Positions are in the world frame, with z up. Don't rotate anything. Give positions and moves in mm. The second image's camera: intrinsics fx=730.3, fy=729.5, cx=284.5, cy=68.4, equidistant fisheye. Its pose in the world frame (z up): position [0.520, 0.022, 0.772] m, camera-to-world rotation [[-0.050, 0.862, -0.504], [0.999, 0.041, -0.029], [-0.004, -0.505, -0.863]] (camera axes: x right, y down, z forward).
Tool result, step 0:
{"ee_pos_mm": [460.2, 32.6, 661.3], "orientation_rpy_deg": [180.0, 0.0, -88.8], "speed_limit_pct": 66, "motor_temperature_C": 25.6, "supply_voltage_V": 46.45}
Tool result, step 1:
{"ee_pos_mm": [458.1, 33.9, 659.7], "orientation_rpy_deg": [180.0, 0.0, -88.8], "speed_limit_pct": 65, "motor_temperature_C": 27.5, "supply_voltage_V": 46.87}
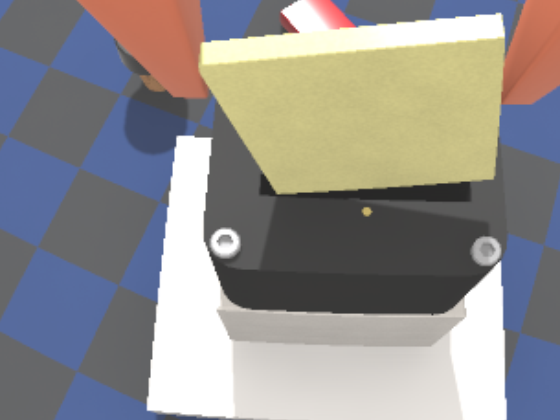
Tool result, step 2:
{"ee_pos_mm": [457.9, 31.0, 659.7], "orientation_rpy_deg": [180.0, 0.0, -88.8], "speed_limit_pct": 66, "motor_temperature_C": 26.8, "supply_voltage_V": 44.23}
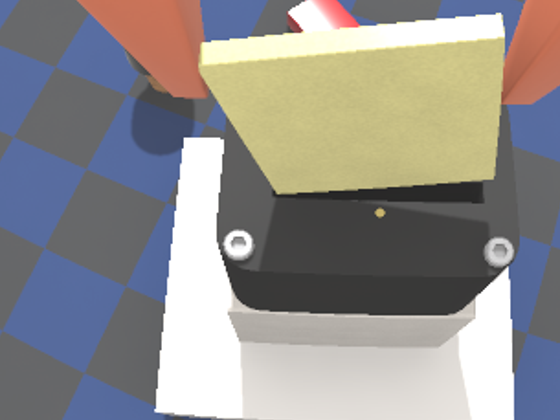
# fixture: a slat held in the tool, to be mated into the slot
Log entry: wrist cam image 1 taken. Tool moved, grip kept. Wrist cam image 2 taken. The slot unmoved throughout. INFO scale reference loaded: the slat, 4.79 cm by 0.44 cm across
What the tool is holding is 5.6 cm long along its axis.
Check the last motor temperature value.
26.8 C
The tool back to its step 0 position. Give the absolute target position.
[460.2, 32.6, 661.3]
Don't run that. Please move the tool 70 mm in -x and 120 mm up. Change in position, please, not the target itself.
[-70.0, 0.0, 120.0]
